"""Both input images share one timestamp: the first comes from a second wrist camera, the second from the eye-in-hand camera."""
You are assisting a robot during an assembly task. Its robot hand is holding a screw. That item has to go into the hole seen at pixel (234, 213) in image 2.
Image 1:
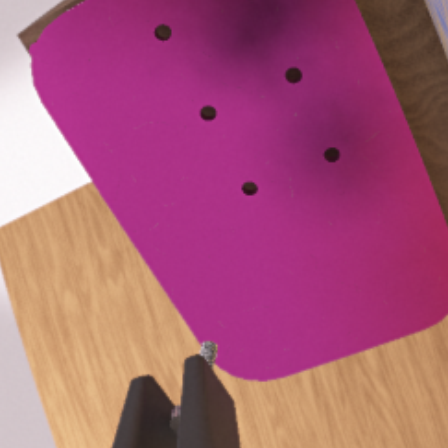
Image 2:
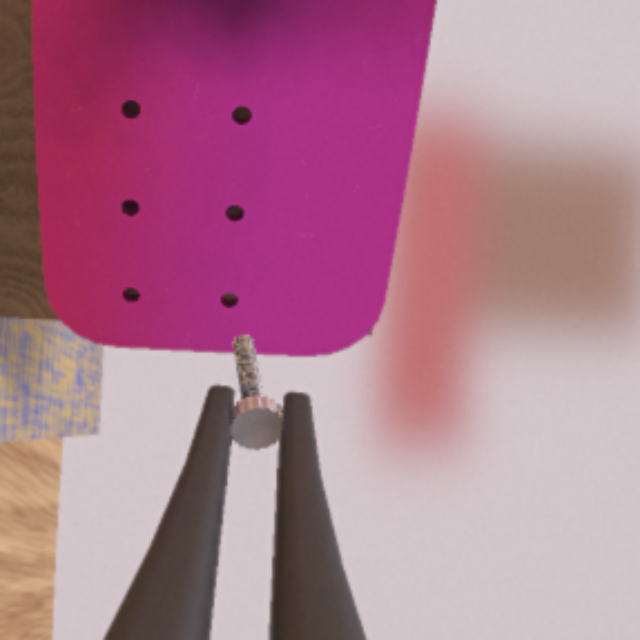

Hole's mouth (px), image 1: (208, 113)
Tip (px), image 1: (209, 346)
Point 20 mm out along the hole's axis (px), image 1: (199, 144)
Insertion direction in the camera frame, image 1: [0.07, -0.57, 0.82]
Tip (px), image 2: (243, 342)
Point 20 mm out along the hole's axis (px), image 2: (233, 259)
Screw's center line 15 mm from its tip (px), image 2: (254, 409)
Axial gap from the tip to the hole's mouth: 71.4 mm
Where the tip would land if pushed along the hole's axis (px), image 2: (244, 143)
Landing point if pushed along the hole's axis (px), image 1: (235, 170)

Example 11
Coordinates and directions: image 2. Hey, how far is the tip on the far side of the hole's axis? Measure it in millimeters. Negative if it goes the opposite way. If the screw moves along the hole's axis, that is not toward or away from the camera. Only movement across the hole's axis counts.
-17.3

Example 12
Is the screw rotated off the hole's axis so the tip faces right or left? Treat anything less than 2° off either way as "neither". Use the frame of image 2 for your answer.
Left

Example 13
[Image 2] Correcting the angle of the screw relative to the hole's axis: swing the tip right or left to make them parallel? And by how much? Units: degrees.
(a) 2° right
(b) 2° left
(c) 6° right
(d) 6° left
c

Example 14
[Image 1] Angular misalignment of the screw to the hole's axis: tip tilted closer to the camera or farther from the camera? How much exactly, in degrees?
Can't tell exactly from this view: somewhere between 17° closer and 21° farther. I'd look again from closer, or from another side.
